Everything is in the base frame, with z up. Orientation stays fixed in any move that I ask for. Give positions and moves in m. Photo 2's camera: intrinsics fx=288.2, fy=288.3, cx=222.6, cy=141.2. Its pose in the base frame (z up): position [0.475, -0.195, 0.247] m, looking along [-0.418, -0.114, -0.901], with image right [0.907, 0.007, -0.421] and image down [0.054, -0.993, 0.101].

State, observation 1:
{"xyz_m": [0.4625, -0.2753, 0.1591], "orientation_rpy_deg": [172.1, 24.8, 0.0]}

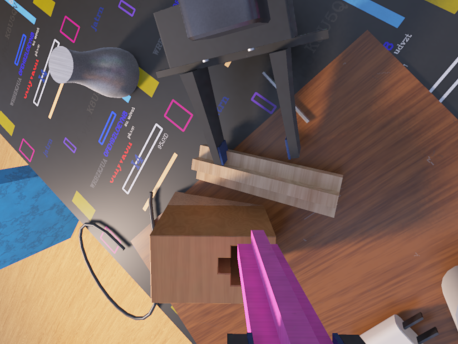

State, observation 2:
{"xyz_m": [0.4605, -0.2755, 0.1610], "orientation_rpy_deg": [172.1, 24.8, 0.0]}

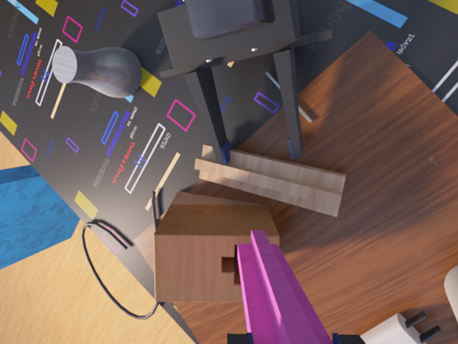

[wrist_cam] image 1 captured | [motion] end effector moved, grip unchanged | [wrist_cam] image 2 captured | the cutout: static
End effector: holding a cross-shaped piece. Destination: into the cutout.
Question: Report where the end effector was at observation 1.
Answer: [0.4625, -0.2753, 0.1591]

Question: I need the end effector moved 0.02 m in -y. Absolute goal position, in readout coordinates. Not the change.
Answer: [0.4605, -0.2955, 0.1610]

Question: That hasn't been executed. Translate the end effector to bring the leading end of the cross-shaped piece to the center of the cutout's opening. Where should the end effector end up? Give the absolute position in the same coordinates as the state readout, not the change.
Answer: [0.4482, -0.2927, 0.1547]

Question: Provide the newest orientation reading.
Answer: [172.1, 24.8, 0.0]
